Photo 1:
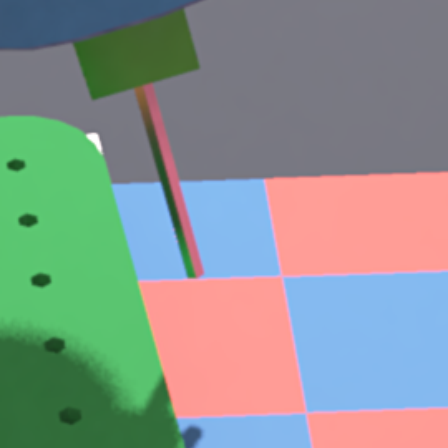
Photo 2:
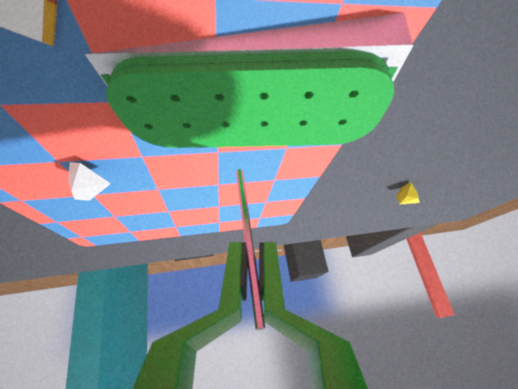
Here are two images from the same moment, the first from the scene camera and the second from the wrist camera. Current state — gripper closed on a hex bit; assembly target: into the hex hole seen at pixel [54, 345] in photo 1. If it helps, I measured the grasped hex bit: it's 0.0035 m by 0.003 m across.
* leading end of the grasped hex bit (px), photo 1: (195, 274)
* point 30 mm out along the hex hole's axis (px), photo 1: (50, 208)
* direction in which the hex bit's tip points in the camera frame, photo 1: [0.24, 0.83, 0.50]
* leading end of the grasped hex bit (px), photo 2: (239, 170)
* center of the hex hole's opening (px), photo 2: (225, 124)
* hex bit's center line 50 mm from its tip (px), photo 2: (252, 267)
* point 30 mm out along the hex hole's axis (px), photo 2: (222, 189)
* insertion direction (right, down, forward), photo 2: [-0.01, -0.92, 0.40]
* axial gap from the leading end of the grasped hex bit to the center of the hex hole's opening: 8.6 mm
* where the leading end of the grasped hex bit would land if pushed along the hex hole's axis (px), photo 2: (239, 155)
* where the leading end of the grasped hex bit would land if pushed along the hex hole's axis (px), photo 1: (194, 311)

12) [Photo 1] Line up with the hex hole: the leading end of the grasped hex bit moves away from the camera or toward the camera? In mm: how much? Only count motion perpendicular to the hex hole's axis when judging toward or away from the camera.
toward, 8.2 mm

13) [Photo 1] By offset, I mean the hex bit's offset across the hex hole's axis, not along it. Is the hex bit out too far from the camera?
Yes

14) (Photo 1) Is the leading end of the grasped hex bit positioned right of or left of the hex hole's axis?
right

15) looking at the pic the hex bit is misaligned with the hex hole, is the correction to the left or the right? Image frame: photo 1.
to the left

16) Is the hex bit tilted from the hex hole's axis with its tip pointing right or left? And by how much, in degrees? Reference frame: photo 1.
right, 13.9 degrees

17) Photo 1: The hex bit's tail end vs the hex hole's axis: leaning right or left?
left

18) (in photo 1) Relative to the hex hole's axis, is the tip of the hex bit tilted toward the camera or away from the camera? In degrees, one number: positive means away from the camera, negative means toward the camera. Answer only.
-5.9

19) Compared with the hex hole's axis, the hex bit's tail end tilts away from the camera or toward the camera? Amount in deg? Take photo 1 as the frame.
away, 5.9 degrees

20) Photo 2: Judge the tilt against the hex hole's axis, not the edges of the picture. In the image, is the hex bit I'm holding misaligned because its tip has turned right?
No

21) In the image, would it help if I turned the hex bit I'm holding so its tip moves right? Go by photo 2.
Yes

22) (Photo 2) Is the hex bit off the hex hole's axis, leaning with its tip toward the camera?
no

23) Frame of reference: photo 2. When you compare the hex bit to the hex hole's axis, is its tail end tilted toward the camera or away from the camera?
toward
